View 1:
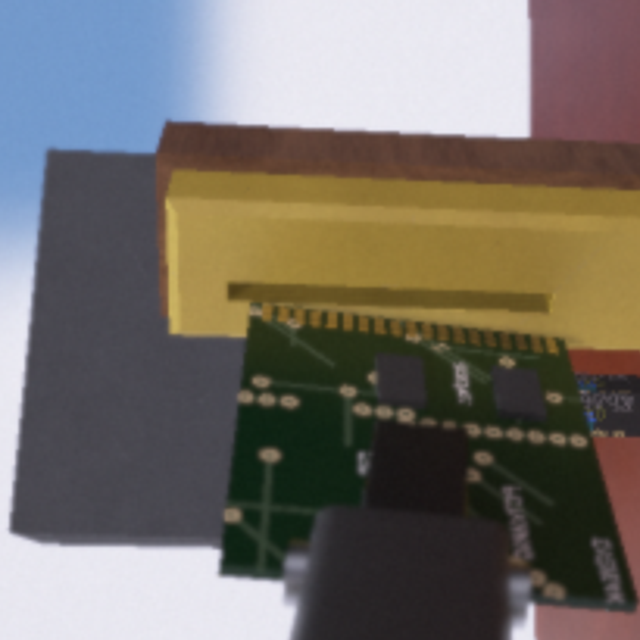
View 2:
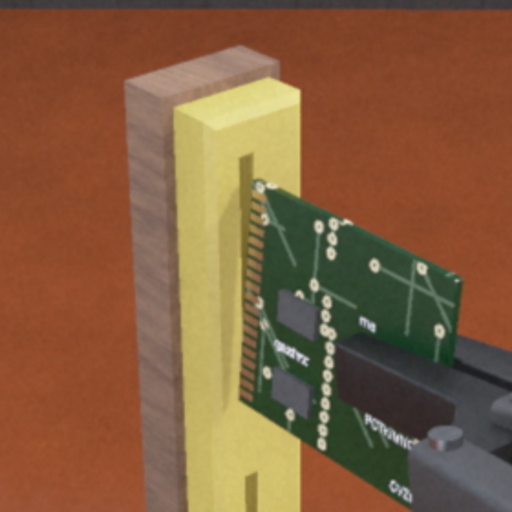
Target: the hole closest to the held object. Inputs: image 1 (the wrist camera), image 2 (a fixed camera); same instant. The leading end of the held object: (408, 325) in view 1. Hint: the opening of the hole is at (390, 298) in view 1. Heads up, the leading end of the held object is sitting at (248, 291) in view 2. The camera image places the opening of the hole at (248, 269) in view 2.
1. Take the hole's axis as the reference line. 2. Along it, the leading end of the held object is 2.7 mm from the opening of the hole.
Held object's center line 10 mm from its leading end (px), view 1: (412, 369)
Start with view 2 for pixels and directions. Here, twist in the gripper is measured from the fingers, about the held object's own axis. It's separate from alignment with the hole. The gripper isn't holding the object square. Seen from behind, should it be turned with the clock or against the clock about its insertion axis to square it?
It should be turned against the clock.
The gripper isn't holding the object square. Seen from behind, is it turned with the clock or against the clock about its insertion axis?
It's turned with the clock.
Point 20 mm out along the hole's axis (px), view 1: (396, 388)
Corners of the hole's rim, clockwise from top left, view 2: (239, 157), (253, 153), (256, 374), (243, 379)
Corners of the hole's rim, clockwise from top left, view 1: (227, 282), (552, 294), (549, 313), (227, 301)
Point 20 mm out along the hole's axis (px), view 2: (326, 312)
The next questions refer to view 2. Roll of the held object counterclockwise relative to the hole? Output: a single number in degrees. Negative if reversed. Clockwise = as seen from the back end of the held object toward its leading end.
-5
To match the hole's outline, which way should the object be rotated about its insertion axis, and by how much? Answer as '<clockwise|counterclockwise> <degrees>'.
counterclockwise 5
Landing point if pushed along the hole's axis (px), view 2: (238, 286)
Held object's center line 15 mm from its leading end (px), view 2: (305, 324)
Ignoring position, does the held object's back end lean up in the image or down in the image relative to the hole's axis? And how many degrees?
0°
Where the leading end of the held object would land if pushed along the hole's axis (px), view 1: (407, 314)
